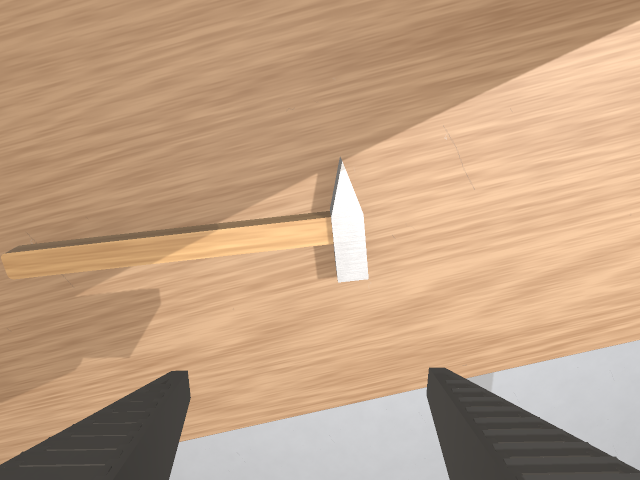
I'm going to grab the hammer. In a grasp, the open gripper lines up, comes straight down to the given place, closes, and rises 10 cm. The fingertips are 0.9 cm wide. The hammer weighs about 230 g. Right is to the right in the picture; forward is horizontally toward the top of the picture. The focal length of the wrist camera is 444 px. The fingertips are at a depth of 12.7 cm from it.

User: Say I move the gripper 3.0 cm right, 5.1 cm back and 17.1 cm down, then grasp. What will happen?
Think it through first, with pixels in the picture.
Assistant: Open fingertips: (303, 288) and (401, 287)
Their height above the table: 0.8 cm
Way in: clear.
Between the pads: nothing. They close 0.5 cm to the side of it.
Answer: The fingers miss it, and close on air.
